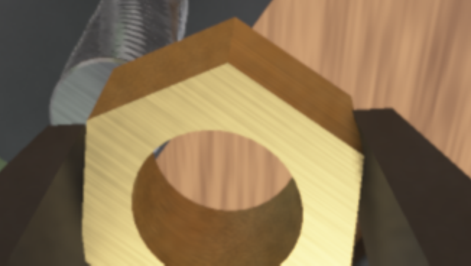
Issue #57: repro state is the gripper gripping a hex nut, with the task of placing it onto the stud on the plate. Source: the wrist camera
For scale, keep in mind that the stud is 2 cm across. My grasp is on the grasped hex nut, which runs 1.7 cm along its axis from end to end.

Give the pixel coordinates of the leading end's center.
[224, 143]
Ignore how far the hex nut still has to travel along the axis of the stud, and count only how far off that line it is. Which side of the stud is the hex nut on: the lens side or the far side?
the lens side
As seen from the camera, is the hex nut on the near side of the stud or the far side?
near
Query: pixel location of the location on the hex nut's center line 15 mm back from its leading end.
[216, 200]
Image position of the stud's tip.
[108, 116]
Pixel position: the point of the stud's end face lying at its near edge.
[116, 63]
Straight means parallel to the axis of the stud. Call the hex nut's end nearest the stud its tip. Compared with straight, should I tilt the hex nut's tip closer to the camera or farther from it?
Farther from the camera.
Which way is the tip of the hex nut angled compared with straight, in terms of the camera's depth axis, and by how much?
Toward the camera, 3°
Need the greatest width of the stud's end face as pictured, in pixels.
114 px
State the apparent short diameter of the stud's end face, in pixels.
105 px
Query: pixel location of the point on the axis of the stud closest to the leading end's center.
[93, 158]
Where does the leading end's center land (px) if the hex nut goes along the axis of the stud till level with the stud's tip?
[224, 102]
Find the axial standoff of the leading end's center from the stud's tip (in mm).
15 mm
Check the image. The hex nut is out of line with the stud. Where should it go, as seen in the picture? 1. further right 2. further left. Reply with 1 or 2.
2
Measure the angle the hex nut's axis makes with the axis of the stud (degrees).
4°
